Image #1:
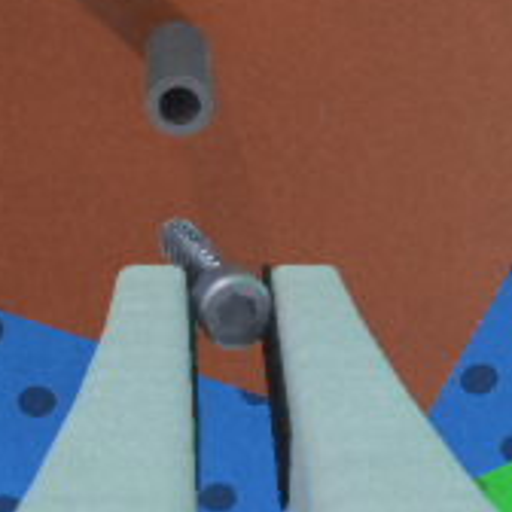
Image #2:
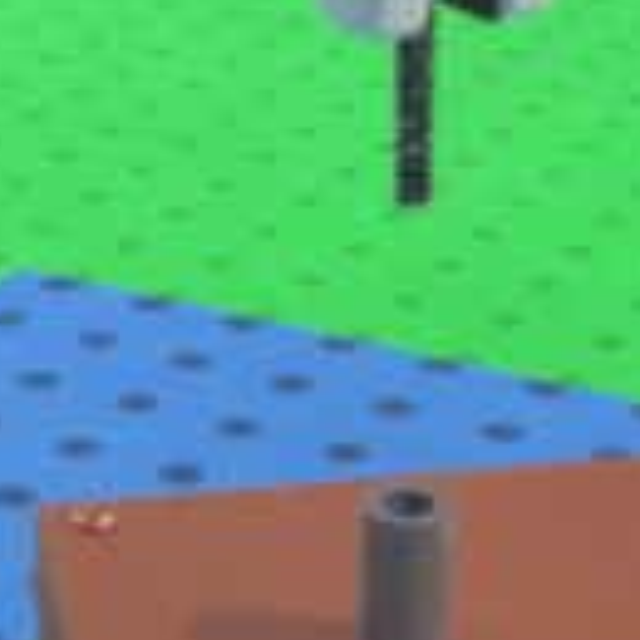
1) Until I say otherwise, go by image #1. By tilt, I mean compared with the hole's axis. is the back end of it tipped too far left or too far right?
right
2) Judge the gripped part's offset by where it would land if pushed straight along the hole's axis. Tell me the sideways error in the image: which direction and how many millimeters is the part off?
Left, 0.6 mm
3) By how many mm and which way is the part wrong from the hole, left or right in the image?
0.6 mm left
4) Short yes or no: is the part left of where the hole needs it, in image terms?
Yes
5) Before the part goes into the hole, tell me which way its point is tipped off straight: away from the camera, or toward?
Away
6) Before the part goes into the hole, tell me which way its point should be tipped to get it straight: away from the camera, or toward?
Toward
